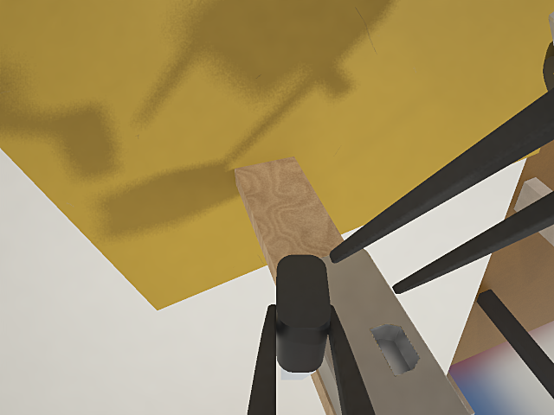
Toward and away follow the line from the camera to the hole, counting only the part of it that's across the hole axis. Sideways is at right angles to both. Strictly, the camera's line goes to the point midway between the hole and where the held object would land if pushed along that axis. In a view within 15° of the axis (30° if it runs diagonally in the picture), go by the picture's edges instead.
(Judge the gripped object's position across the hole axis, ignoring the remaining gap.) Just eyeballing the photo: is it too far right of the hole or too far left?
It's too far left.
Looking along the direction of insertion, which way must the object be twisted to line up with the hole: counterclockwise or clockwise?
counterclockwise
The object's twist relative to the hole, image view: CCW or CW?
CW
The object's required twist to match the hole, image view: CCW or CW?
CCW
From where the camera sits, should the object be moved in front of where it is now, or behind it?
behind
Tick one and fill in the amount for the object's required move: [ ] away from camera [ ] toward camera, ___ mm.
Away from camera, 23.9 mm
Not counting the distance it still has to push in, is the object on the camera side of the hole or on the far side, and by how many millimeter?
On the camera side, 23.9 mm.
